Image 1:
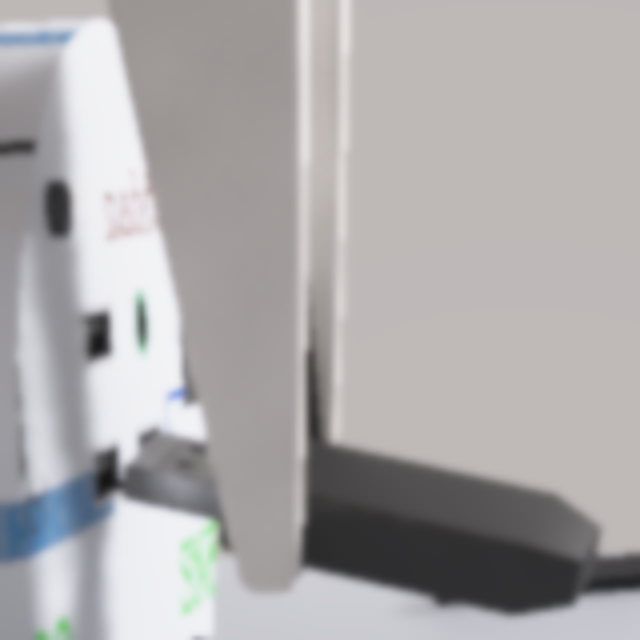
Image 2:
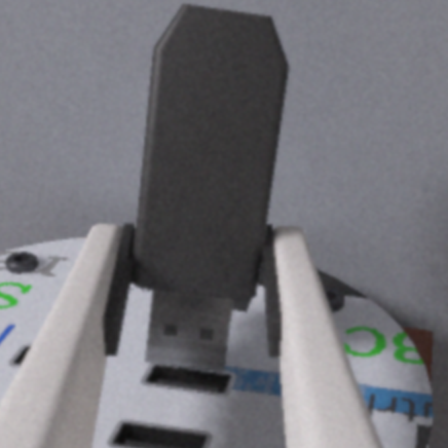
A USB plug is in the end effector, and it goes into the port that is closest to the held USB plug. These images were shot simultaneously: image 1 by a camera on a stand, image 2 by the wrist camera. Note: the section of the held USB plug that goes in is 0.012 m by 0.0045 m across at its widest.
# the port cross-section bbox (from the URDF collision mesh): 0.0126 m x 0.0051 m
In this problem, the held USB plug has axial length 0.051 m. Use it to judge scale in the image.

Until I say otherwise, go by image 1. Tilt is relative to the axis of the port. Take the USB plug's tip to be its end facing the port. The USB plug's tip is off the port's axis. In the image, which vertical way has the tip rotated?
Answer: Up
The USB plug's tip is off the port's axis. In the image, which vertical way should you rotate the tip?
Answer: Down
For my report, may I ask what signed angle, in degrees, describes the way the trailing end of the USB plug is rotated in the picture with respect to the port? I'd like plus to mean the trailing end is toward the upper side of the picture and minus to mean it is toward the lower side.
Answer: -14°
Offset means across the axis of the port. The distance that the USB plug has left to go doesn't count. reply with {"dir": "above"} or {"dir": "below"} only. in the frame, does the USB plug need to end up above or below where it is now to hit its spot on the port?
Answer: {"dir": "below"}
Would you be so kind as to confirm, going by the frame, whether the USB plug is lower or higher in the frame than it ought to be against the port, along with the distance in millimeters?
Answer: Higher, 0.8 mm
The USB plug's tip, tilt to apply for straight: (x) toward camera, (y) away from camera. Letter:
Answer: x
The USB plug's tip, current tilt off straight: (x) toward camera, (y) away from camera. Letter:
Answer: y
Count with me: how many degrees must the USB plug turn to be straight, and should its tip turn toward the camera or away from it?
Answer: 3 degrees, toward the camera.
